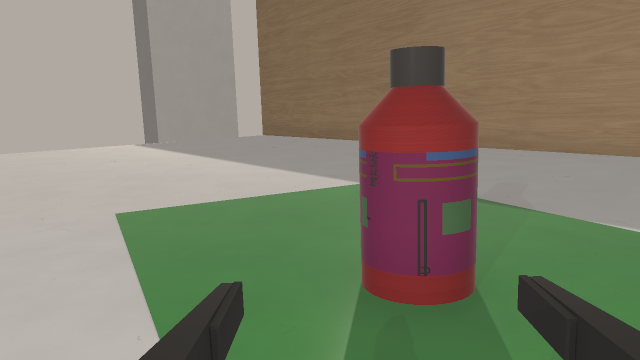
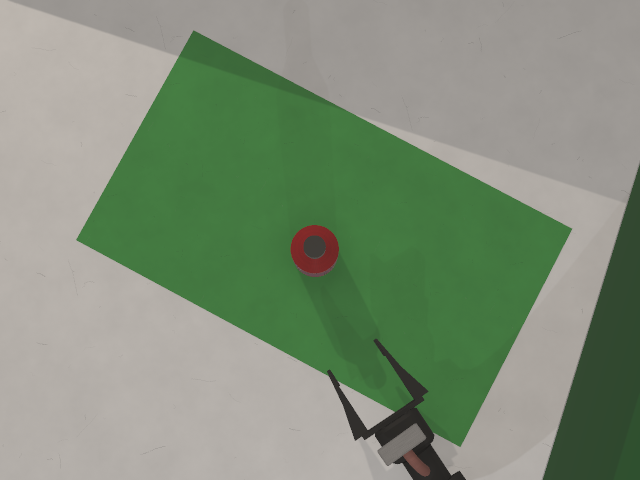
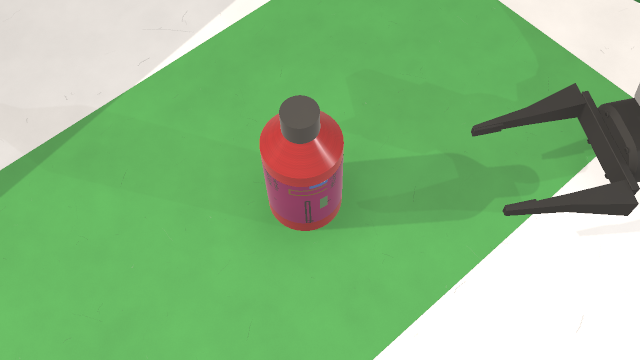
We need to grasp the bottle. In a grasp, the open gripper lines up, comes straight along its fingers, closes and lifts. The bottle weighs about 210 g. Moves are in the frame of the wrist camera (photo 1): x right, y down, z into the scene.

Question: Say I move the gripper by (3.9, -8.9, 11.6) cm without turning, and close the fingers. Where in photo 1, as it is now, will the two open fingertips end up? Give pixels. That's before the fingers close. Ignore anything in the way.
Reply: (358, 60) and (495, 55)

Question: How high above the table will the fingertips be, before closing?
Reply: 12.1 cm

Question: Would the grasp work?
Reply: No

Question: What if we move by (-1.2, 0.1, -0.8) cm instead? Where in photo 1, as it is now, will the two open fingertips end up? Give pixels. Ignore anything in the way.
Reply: (184, 308) and (477, 302)

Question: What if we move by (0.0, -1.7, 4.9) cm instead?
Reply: (266, 216) and (458, 211)

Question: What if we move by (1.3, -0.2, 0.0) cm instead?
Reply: (295, 289) and (569, 283)

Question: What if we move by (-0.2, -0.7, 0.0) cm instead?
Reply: (234, 268) and (507, 262)

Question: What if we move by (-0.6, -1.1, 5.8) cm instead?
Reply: (253, 230) and (435, 226)

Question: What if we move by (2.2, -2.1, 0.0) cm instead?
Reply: (330, 212) and (605, 205)

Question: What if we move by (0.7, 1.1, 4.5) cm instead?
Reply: (283, 298) and (481, 294)
